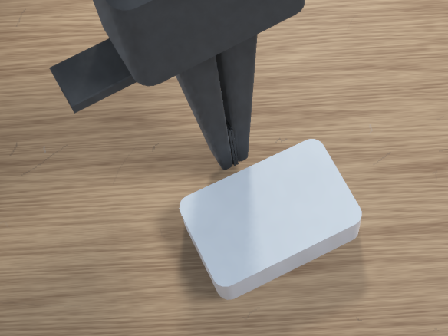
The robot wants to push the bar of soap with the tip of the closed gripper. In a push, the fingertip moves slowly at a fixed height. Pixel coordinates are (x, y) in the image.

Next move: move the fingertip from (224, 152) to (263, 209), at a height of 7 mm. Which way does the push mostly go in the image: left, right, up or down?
down

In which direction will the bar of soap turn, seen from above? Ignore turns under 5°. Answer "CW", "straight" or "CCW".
straight
